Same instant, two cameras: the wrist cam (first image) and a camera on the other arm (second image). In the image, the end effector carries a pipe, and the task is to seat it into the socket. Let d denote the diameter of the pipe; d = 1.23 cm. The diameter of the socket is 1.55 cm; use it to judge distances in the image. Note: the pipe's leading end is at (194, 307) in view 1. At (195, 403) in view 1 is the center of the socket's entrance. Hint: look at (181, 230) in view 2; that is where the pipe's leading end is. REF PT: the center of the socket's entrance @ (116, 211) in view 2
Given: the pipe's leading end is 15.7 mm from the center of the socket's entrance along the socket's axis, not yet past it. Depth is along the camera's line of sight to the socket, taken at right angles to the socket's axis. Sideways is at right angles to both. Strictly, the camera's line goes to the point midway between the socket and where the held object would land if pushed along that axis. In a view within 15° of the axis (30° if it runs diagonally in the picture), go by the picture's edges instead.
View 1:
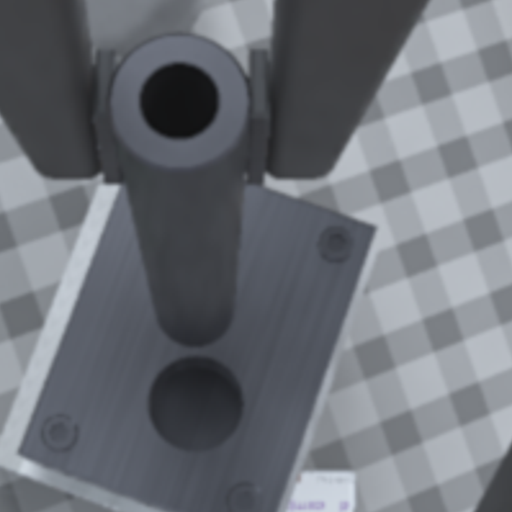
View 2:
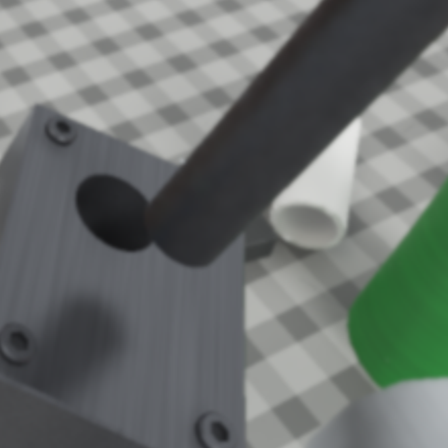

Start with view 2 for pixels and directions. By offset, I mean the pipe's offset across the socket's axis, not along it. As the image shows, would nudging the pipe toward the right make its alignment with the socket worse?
Yes

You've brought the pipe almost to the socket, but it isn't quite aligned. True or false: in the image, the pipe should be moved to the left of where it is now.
True

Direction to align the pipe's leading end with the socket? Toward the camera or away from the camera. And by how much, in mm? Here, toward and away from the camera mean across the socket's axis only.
away, 9 mm

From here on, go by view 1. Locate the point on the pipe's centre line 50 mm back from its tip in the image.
(190, 245)

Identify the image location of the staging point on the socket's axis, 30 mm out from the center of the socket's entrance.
(193, 383)

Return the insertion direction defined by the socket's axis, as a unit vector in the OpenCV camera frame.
[0.00, 0.21, 0.98]

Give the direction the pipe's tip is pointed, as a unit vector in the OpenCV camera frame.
[0.00, 0.21, 0.98]

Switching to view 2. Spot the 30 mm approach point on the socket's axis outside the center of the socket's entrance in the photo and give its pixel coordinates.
(203, 104)

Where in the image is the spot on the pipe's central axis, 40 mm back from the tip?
(340, 58)

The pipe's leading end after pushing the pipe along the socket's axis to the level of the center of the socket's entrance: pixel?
(134, 282)

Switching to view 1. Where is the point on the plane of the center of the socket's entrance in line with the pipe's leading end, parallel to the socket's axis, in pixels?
(195, 322)
